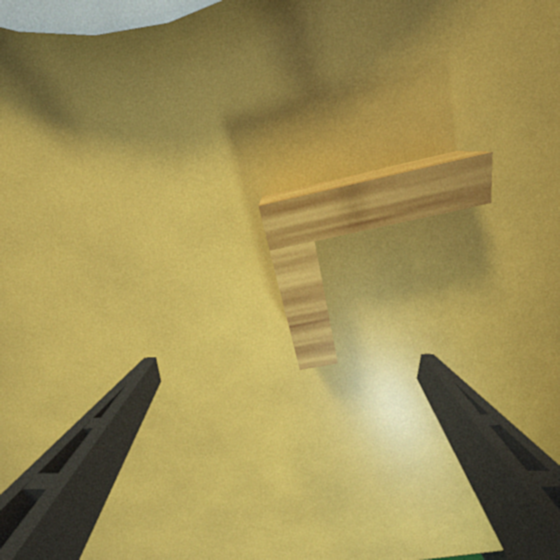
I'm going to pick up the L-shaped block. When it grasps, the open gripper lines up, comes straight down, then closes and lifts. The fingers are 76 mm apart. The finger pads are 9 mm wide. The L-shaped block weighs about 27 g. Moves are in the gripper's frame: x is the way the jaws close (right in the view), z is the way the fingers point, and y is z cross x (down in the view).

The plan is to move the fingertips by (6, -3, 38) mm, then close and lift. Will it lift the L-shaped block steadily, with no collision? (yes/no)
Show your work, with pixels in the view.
Open fingertips: (207, 302) and (397, 299)
Their height above the table: 14 mm
Way in: clear.
The fingers overlap it by 8 mm from their tips.
Width at the pads: 17 mm
Once gripped, the pads press on it about 5° from head-on.
Weight: about 27 g
Center of mass: (338, 243), 26 mm horizontally from the middle of where it's gripped
The pads can hold that.
Answer: yes
